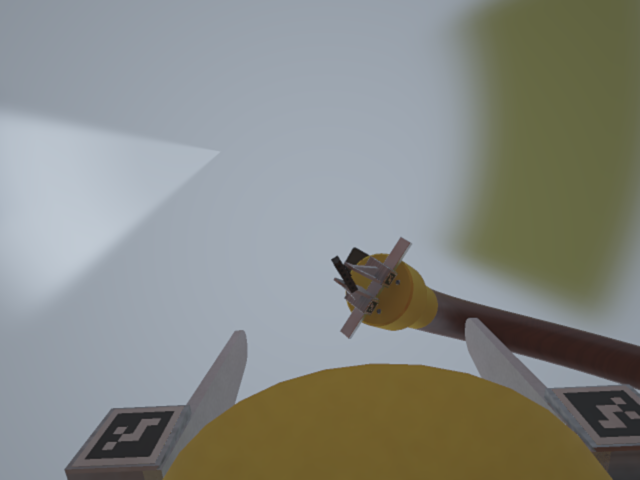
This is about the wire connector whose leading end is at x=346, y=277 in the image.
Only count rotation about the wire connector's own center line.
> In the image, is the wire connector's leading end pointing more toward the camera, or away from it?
Toward
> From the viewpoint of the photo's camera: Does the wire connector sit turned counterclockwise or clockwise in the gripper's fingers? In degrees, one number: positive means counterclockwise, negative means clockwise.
-26
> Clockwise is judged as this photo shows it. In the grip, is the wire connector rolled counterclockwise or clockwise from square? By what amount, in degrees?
Clockwise, 26 deg
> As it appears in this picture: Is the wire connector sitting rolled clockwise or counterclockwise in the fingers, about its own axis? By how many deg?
Clockwise, 26 deg
